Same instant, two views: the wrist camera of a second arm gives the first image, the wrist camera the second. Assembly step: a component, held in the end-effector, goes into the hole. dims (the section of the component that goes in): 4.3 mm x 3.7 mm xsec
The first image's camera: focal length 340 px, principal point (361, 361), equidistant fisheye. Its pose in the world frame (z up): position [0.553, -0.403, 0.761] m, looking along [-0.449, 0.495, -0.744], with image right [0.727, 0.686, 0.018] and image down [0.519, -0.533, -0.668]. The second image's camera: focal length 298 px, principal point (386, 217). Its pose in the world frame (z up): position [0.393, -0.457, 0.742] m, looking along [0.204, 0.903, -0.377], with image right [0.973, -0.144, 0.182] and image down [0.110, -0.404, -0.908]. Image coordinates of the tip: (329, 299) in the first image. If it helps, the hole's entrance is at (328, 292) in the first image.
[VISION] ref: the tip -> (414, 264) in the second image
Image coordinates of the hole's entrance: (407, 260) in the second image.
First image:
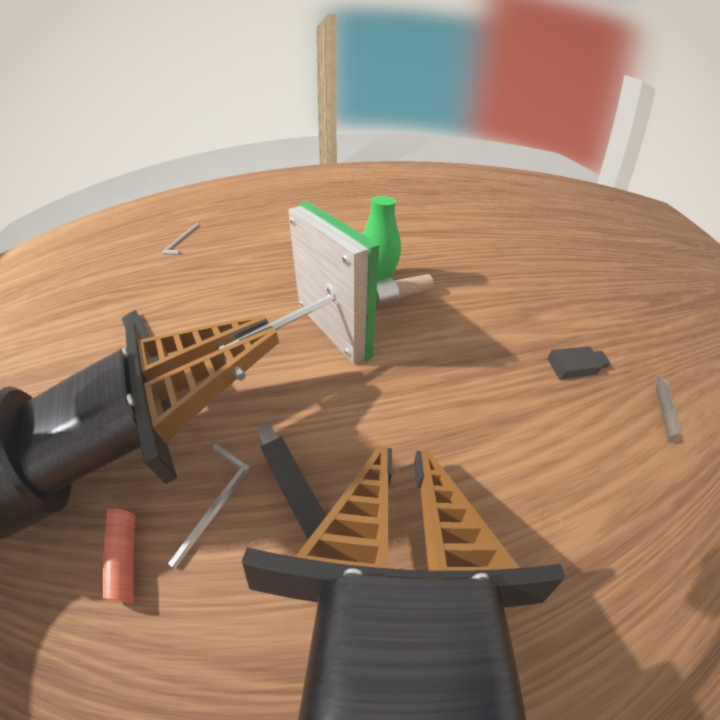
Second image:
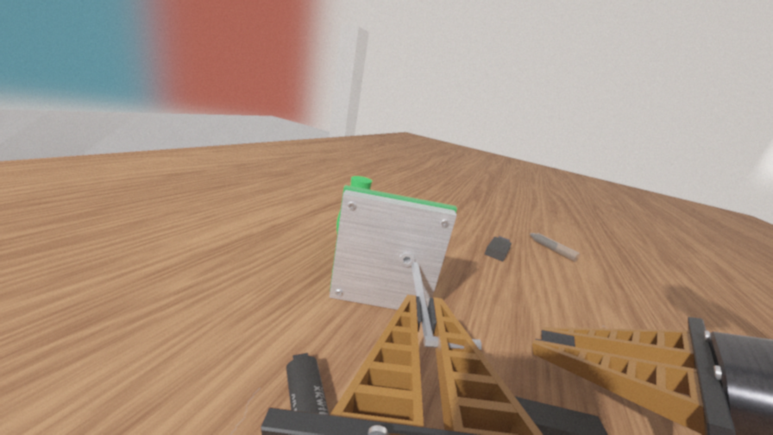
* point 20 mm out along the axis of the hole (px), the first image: (294, 306)
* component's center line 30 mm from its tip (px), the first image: (277, 324)
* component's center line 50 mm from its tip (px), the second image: (426, 326)
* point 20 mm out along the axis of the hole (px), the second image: (407, 279)
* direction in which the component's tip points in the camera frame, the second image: [-0.01, -0.38, 0.92]
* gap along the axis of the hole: 3 mm
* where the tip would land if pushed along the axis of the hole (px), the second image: (414, 262)
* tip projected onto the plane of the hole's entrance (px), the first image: (333, 297)

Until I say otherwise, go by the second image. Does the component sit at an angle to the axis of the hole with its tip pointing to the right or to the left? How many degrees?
left, 3 degrees

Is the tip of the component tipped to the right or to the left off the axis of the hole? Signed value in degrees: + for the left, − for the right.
3

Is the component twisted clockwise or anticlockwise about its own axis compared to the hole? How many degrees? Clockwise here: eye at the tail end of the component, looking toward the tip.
Can't tell exactly from this view: probably between 1 degree clockwise and 31 degrees anticlockwise. I'd look again from closer, or from another side.

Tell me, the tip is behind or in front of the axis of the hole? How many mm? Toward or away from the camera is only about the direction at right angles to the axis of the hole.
behind, 2 mm

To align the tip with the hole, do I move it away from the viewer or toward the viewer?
toward
